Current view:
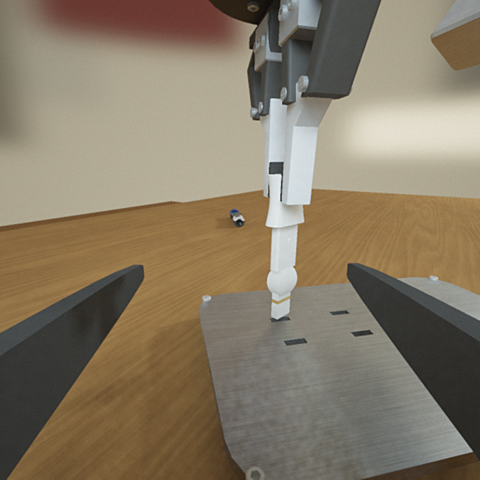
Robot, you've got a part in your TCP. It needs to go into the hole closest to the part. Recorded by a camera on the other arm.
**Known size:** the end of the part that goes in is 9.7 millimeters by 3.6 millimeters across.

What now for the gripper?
Turn the part 31 degrees clockwise, as seen from its upper end. Then slide it straight in.
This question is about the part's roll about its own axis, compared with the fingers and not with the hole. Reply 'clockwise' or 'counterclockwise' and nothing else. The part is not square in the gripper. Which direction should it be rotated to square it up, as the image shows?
clockwise
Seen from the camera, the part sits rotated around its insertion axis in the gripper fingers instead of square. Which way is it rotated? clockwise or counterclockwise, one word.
counterclockwise
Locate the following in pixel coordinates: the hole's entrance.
(279, 319)
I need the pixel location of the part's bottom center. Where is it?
(280, 314)
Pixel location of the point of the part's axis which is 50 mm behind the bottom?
(285, 216)
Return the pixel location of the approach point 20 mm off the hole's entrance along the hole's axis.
(282, 282)
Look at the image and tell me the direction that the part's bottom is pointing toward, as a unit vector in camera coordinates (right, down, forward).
[-0.01, 0.96, 0.26]
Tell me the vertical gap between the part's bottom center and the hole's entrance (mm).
2.3 mm
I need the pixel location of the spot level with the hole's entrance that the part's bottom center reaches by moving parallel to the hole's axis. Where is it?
(280, 319)
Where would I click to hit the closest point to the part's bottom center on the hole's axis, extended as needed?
(280, 314)
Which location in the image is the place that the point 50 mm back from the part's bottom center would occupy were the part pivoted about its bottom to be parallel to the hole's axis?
(285, 216)
